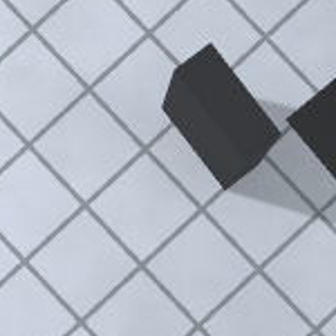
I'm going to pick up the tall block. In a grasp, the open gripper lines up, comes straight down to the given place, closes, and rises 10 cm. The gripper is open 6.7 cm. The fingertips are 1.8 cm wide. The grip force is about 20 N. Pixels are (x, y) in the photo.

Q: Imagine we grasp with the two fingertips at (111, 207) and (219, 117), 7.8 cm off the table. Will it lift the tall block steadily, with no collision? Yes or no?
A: No
